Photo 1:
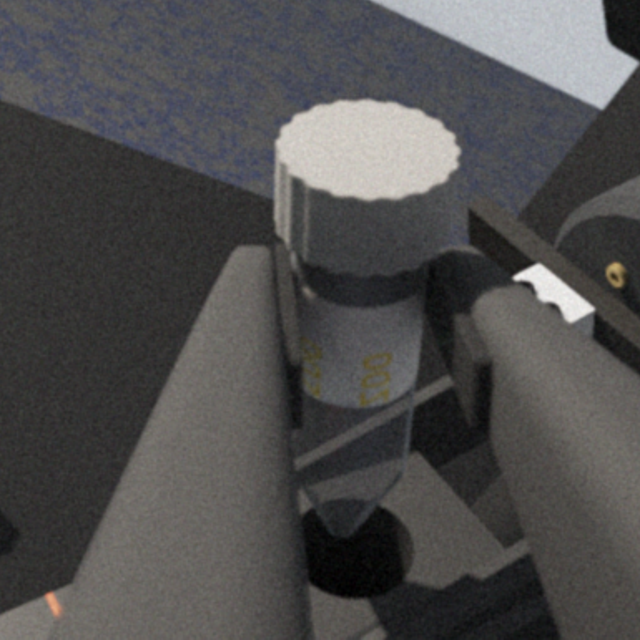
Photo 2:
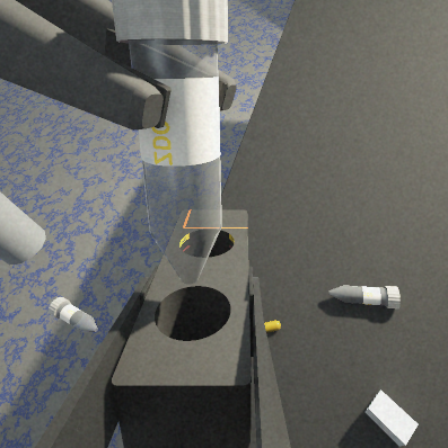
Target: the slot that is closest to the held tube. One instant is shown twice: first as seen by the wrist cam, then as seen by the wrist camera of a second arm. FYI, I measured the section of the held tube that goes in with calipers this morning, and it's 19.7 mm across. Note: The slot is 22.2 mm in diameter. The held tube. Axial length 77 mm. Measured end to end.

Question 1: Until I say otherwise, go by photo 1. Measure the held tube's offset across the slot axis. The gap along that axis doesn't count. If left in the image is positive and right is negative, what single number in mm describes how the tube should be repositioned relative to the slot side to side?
-2 mm

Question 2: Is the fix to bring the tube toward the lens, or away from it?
Away from the lens, 3 mm.

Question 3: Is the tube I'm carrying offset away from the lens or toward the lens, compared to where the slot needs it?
It's offset toward the lens.

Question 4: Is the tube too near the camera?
Yes
